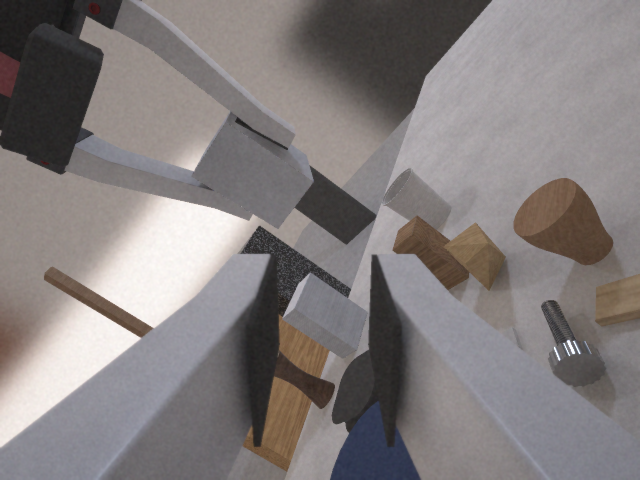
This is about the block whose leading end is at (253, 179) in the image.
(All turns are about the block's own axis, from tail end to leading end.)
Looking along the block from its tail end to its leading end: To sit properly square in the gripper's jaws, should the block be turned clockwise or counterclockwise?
clockwise

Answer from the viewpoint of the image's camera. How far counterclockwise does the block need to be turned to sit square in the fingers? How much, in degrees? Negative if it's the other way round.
+6.7

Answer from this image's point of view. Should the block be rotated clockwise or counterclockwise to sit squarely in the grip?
counterclockwise

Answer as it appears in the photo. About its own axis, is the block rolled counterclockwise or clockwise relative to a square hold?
clockwise
